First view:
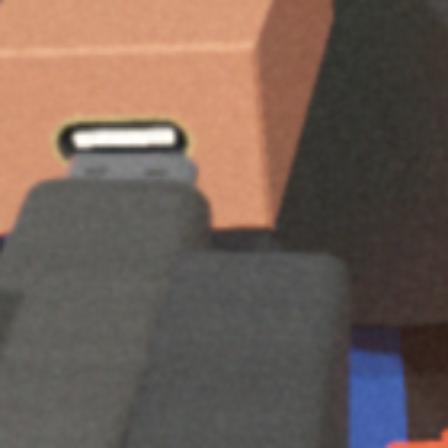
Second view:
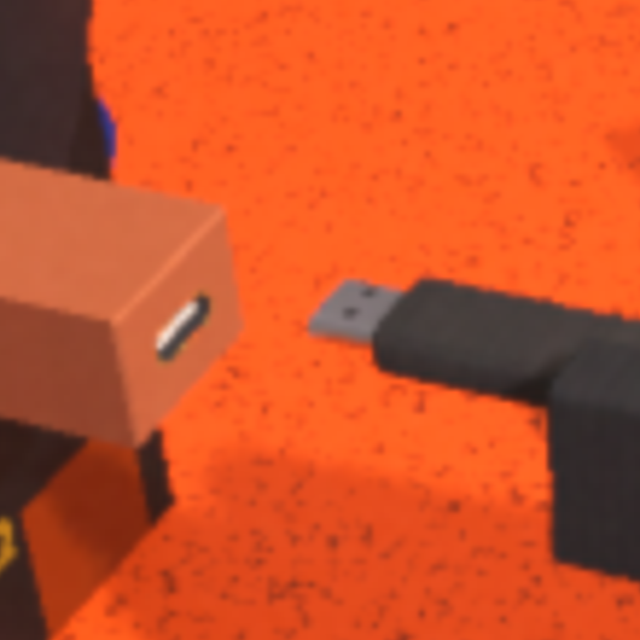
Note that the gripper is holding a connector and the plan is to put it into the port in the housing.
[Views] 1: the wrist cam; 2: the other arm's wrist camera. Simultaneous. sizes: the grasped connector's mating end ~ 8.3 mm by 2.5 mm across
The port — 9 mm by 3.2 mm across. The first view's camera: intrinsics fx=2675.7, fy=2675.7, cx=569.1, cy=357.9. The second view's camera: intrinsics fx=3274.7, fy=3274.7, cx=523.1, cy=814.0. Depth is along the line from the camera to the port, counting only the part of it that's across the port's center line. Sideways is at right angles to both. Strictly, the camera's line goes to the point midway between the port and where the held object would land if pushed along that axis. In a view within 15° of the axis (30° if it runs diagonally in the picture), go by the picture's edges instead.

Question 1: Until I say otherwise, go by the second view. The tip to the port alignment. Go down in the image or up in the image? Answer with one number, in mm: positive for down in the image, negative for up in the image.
4.3
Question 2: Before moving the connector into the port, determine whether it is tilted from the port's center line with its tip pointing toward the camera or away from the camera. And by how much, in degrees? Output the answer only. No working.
2° toward
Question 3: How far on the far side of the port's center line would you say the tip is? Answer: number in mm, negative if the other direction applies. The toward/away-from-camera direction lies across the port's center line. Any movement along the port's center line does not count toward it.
0.5
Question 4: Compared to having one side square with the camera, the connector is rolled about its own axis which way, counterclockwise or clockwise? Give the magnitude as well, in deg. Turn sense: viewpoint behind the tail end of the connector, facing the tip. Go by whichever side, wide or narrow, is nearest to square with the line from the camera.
Can't tell exactly from this view: somewhere between 12° counterclockwise and 41° counterclockwise. A closer look or another angle would help.
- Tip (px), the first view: [133, 170]
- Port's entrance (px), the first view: [122, 142]
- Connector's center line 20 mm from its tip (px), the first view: [89, 306]
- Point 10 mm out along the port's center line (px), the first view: [97, 197]
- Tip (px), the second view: [327, 308]
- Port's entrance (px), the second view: [183, 327]
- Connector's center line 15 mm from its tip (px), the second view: [483, 341]
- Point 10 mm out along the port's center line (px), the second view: [281, 349]
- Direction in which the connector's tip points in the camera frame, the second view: [-0.91, -0.24, 0.34]
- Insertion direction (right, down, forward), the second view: [-0.89, -0.25, 0.37]
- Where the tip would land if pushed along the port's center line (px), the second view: [196, 279]
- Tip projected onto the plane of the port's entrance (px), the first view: [164, 99]
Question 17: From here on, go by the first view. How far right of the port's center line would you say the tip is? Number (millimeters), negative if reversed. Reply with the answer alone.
1.4
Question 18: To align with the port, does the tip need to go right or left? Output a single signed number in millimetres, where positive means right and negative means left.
-1.4
